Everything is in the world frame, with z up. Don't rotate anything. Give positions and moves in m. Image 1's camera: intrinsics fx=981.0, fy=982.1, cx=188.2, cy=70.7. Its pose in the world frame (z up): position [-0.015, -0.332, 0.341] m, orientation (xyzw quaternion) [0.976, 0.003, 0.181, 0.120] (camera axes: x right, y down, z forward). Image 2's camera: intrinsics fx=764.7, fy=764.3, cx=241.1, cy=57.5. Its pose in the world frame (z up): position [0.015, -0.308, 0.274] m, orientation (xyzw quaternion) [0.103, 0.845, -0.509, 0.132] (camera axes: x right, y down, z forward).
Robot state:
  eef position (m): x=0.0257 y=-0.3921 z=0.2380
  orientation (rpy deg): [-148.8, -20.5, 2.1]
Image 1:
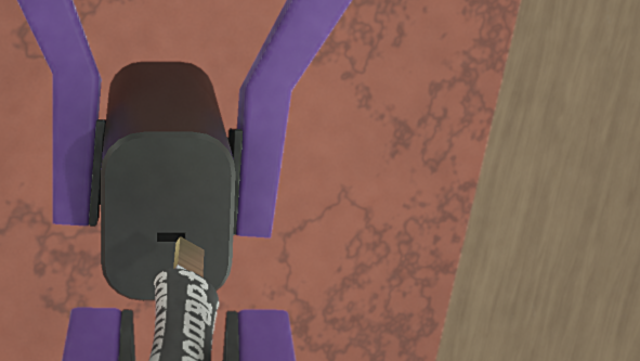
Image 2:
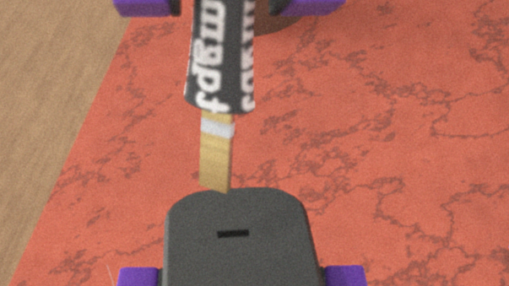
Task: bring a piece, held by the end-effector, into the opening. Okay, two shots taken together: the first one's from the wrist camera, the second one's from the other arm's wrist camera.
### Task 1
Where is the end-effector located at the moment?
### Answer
x=0.0257 y=-0.3921 z=0.2380
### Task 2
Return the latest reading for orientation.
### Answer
[-148.8, -20.5, 2.1]
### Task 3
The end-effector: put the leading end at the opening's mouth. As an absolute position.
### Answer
x=0.0268 y=-0.3955 z=0.2269
